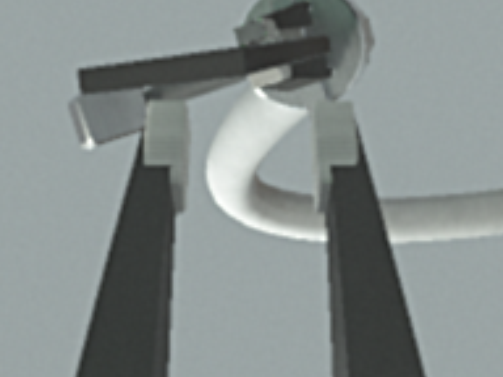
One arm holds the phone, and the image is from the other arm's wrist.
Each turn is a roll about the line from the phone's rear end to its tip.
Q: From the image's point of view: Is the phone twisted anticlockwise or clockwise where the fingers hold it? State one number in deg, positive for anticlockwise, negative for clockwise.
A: -12

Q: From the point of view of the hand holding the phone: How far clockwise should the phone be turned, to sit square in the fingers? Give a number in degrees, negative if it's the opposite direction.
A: 12

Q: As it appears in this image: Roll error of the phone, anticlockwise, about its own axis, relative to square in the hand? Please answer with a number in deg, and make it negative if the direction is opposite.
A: -12
